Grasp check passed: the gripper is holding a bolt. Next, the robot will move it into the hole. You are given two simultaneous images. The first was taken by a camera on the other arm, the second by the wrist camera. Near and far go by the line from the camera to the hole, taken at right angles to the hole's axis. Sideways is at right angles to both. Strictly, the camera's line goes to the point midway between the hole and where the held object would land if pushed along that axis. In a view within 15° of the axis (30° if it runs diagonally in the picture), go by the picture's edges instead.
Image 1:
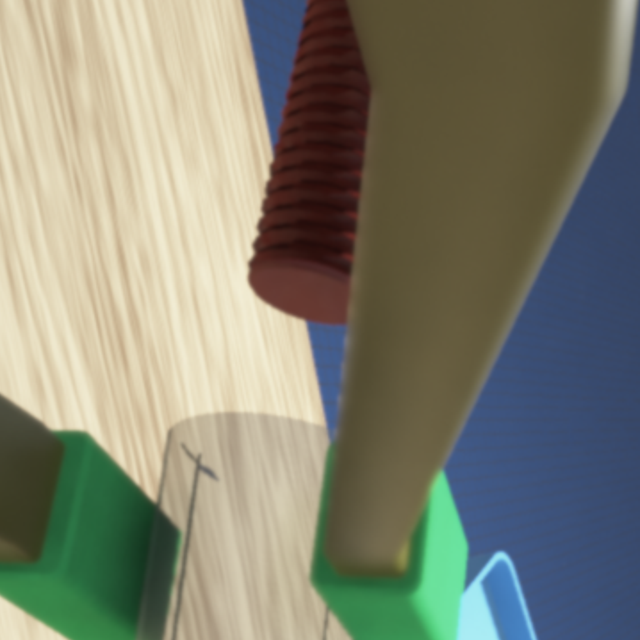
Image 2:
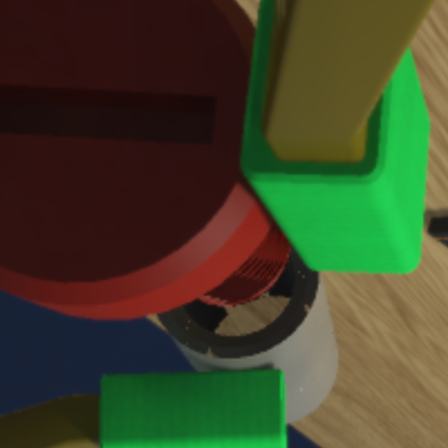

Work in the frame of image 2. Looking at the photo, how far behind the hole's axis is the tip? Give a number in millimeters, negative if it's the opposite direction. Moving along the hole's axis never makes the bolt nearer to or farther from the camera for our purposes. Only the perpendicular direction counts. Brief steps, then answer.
Image 2: tip at (228, 243), hole at (233, 274)
Image 1: tip at (310, 298), hole at (272, 455)
Let g be the gap along the axis, d the offset away from image 2's camera, and s the offset to the right in image 2
s ≈ 1.0 mm
In image 2 it looks 3.7 mm out along the axis: 0.28 g + 0.96 d - 0.01 s = 3.7
In image 1 it looks 19.3 mm out along the axis: 0.93 g + 0.02 d - 0.36 s = 19.3
Solving: g = 21.2 mm, d = -2.3 mm
Answer: -2.3

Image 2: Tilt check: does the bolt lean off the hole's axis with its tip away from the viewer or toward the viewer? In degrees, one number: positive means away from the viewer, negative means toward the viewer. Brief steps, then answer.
Tip at (228, 243)
50 mm back along its center line: (123, 149)
If it were straight, that would be at (162, 89)
The difference has a component of 39.3 px toward the viewer
At about 10.49 px/mm, that's 39.3 / 10.49 = 3.7 mm
Its rear end leans asin(3.7 / 50) = 4° that way, so its tip points away from the viewer
Answer: 4

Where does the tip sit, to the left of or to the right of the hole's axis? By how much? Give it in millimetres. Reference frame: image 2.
Right, 1.0 mm

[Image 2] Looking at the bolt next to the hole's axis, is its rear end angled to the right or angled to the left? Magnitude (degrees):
Left, 6°
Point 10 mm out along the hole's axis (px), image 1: (282, 375)
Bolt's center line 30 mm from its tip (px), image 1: (356, 77)
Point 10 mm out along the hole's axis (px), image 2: (225, 255)
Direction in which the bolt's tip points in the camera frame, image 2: [0.00, 0.20, 0.98]
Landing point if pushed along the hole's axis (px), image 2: (246, 286)
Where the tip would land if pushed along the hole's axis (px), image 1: (291, 461)
